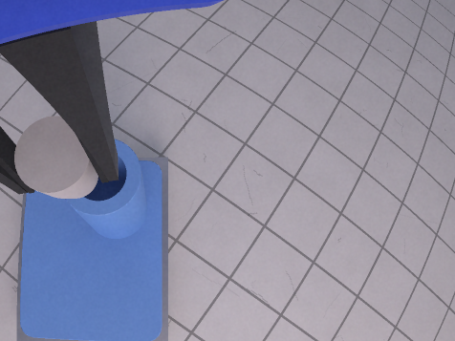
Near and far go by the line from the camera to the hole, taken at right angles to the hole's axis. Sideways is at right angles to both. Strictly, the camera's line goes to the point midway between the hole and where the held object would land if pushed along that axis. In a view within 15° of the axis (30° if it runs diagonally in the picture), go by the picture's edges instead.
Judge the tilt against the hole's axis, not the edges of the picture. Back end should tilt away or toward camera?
away
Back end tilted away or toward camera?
toward
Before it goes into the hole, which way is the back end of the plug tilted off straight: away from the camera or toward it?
The back end is tilted 7° toward the camera.
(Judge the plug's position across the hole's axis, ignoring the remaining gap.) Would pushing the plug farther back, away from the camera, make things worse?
No
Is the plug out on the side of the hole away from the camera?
No
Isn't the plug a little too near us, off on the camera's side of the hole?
Yes
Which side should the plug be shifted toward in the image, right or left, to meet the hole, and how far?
Right, 8.2 mm
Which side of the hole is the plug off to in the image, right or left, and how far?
Left, 8.2 mm
